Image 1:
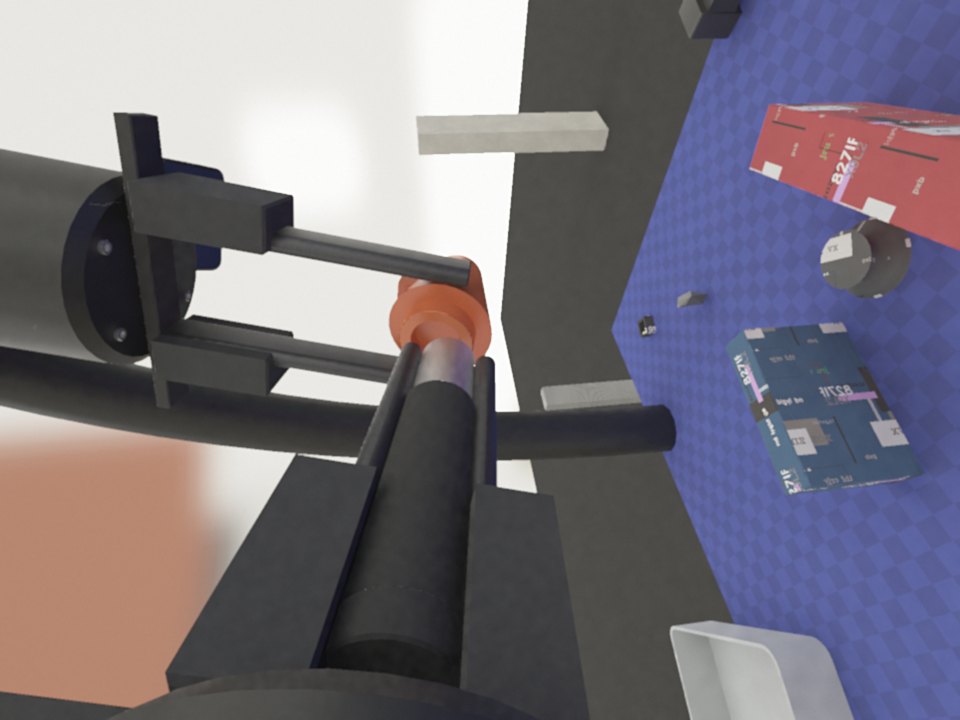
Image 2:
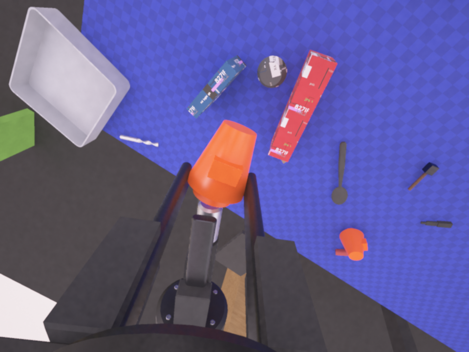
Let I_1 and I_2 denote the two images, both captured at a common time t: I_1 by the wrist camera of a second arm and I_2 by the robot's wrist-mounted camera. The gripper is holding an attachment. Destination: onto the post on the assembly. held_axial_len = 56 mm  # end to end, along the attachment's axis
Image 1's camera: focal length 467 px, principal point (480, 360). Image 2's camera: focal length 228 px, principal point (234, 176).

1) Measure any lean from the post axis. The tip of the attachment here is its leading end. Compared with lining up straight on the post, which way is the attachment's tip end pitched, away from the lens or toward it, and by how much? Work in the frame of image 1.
Away from the lens, 13°
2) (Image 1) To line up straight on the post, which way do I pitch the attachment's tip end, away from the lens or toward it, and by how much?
Toward the lens, 13°
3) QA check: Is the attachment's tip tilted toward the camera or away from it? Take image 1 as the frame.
The tip is tilted 13° away from the camera.
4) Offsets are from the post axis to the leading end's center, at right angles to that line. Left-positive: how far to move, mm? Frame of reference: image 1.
-6.3 mm
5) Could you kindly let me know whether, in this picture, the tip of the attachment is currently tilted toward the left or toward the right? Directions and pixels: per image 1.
The tip is tilted toward the left.
